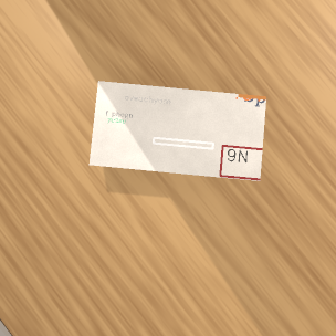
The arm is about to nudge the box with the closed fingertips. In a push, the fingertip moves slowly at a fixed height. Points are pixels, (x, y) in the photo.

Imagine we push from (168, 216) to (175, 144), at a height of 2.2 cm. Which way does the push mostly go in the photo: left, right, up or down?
up

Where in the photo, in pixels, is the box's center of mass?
(178, 129)

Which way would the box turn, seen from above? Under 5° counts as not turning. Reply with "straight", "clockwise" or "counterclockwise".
straight
